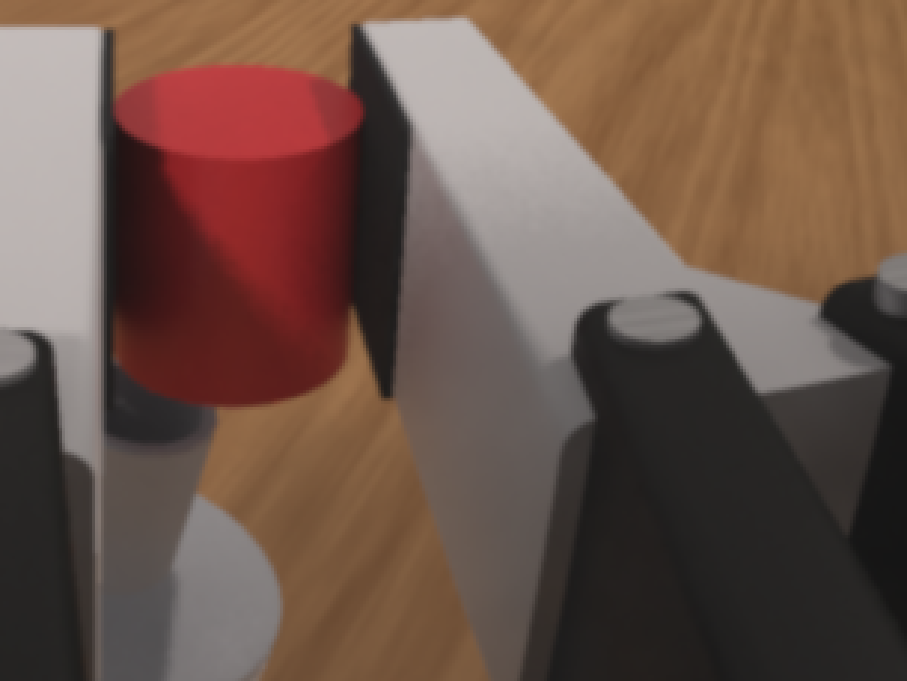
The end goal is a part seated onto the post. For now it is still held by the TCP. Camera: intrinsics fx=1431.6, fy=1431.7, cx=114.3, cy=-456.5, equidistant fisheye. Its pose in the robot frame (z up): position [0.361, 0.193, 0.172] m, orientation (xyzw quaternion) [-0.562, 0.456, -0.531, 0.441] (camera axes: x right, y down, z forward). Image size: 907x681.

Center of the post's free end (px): [137, 403]
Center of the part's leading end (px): [231, 347]
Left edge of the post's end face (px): [57, 382]
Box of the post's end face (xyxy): [55, 356, 218, 454]
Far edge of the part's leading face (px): [244, 292]
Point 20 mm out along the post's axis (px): [186, 220]
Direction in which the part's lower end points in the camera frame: [0.00, 1.00, 0.00]
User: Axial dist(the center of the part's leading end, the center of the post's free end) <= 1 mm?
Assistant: No
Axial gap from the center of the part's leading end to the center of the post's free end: 9.1 mm
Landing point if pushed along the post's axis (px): [207, 426]
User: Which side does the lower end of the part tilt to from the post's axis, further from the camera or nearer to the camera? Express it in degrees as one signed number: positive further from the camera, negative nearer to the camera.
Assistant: -1
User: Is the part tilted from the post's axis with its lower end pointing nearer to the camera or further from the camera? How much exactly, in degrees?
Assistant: Nearer, 1°
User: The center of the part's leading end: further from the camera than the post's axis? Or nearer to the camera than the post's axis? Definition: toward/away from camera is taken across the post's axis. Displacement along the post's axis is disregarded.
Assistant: Nearer
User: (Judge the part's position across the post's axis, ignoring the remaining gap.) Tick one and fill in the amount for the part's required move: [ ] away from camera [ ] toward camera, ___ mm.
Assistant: Away from camera, 0.9 mm
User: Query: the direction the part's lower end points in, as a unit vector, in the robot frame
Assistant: [-0.04, -0.20, -0.98]
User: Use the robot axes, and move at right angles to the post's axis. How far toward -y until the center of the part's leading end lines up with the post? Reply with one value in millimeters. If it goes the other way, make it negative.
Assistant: -6.2
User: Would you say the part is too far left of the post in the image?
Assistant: No
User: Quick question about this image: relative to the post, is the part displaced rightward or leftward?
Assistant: It's displaced rightward.
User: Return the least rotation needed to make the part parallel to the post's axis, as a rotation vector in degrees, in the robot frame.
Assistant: [11, -3, 0]
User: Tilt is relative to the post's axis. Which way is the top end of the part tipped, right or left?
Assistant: It's tipped left.
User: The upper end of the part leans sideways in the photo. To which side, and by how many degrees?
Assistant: Left, 12°
